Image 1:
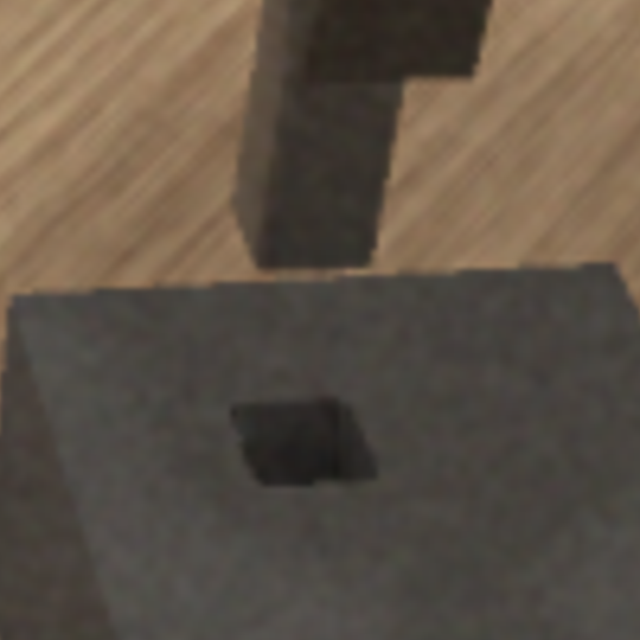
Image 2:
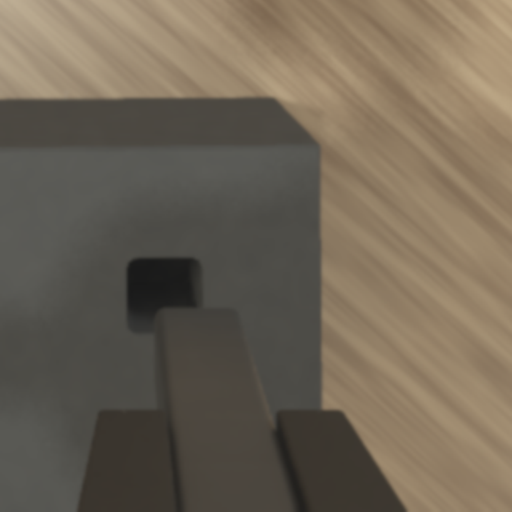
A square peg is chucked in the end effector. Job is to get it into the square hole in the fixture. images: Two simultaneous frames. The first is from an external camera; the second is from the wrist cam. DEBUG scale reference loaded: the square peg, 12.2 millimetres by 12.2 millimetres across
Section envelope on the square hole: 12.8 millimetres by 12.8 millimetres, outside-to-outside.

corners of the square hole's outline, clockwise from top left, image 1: [227, 404], [349, 398], [382, 479], [257, 486]
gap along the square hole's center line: 24.7 mm
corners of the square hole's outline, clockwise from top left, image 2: [126, 258], [202, 257], [202, 333], [126, 334]

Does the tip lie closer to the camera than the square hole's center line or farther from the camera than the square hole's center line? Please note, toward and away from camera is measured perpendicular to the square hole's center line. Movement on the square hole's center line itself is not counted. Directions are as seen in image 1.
farther

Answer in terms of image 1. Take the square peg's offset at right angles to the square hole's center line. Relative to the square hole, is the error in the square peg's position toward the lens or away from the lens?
Away from the lens

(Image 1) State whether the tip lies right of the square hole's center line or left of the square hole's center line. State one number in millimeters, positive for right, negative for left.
-3.3
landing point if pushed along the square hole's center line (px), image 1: [273, 424]
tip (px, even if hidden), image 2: [196, 348]
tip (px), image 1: [300, 238]
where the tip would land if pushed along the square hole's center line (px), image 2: [181, 281]
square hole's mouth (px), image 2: [164, 296]
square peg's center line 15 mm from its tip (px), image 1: [320, 120]
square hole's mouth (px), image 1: [303, 441]
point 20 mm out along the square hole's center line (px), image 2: [173, 350]
